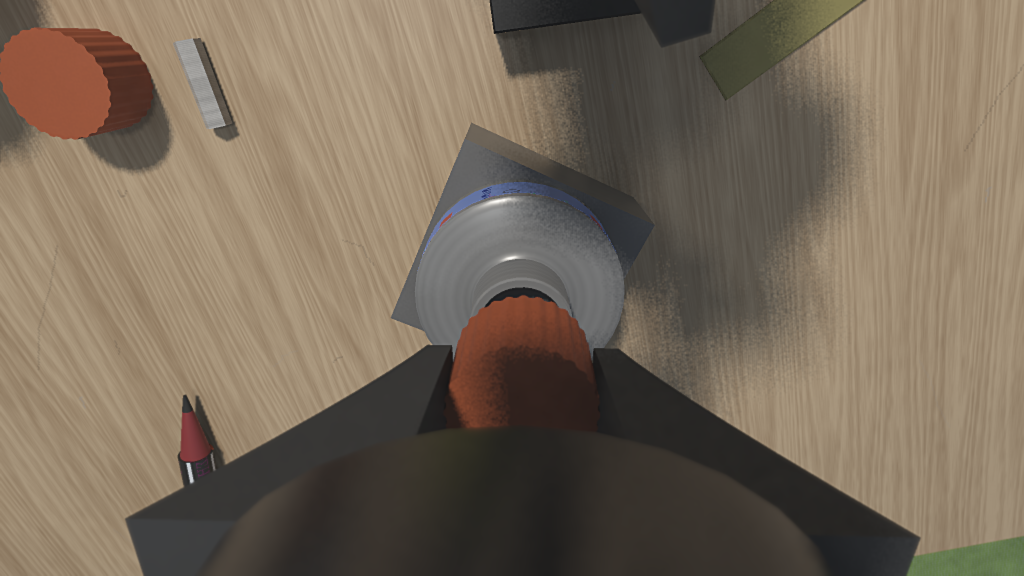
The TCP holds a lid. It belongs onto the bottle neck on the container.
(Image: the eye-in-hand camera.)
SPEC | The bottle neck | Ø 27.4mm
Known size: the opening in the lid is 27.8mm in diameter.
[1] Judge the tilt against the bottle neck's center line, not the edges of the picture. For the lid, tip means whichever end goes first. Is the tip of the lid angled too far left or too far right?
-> Too far right
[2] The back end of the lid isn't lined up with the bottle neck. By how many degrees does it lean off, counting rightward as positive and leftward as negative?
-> -2°
